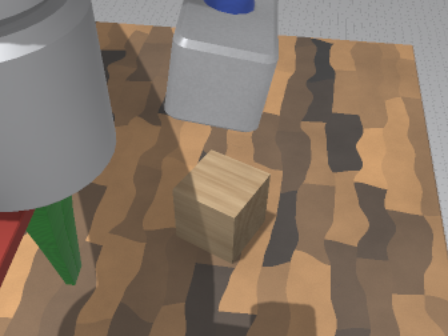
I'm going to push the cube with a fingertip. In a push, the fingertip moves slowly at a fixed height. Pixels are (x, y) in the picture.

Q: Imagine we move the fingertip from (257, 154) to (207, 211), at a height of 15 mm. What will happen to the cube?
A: It slides, and turns counterclockwise by about 35° (seen from above).
